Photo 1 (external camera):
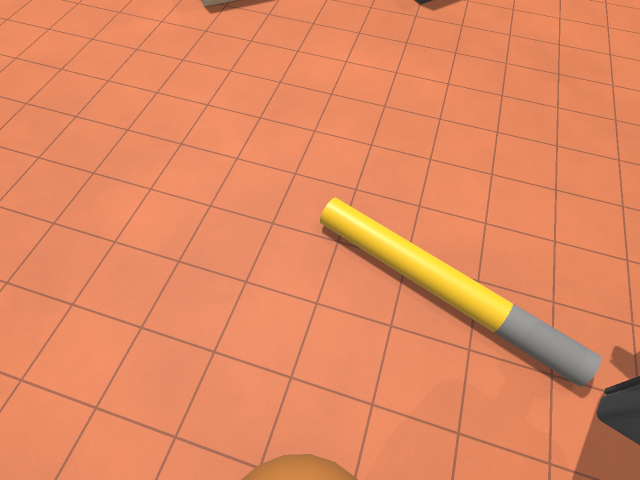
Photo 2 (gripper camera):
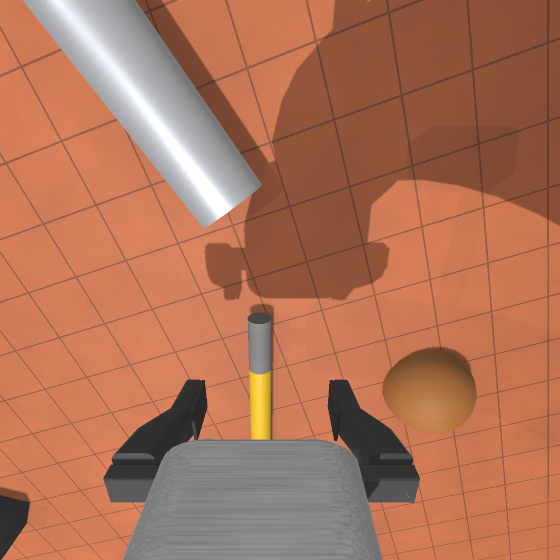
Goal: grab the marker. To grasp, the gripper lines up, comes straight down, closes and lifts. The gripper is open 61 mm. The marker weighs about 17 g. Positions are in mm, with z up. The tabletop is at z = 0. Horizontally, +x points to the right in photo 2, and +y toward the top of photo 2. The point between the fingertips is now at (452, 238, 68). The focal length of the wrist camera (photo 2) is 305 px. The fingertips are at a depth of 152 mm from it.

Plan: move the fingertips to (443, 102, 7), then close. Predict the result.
It's held firmly, and lifts cleanly.
